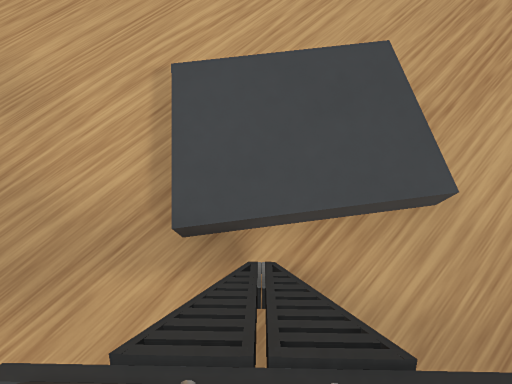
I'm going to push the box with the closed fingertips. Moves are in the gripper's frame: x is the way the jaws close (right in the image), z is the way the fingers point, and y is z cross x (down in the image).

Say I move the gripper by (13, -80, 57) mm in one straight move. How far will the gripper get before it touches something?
About 22 mm
